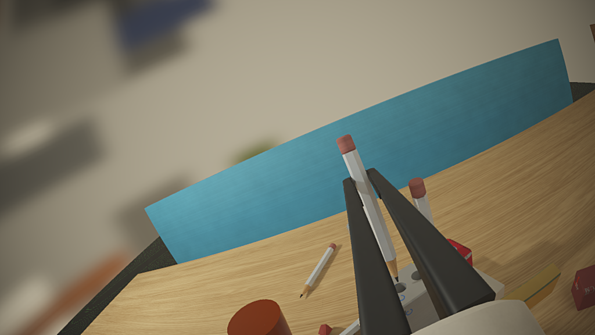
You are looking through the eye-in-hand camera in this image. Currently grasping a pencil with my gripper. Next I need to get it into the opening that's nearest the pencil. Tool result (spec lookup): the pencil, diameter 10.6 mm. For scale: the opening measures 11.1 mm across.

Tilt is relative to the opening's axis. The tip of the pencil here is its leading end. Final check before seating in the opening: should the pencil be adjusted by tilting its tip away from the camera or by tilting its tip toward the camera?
It should be adjusted by tilting its tip 13.1° away from the camera.
